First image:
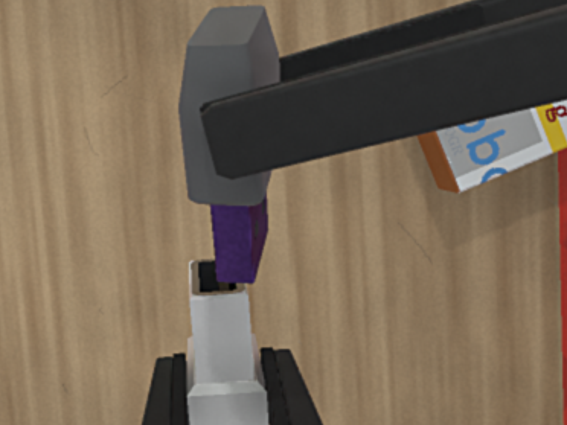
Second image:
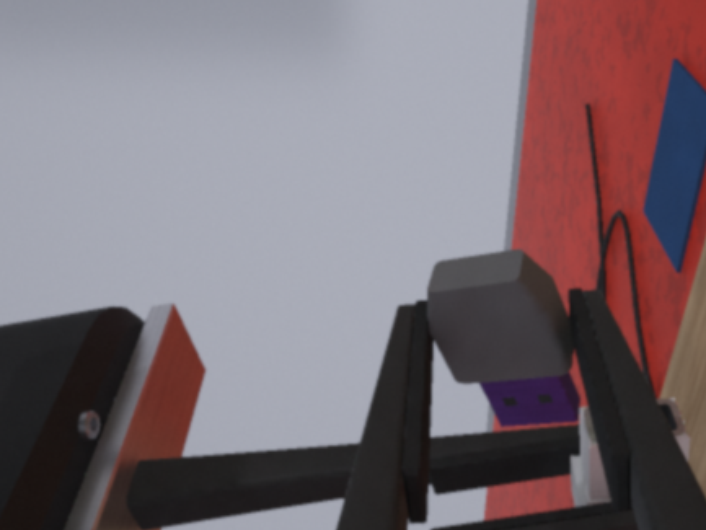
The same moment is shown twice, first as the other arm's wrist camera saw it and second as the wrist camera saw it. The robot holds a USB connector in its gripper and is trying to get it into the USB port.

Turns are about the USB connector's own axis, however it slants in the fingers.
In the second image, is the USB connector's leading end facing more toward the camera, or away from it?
Away

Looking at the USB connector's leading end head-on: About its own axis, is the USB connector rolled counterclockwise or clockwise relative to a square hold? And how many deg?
13° counterclockwise

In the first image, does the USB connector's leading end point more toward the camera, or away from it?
Away
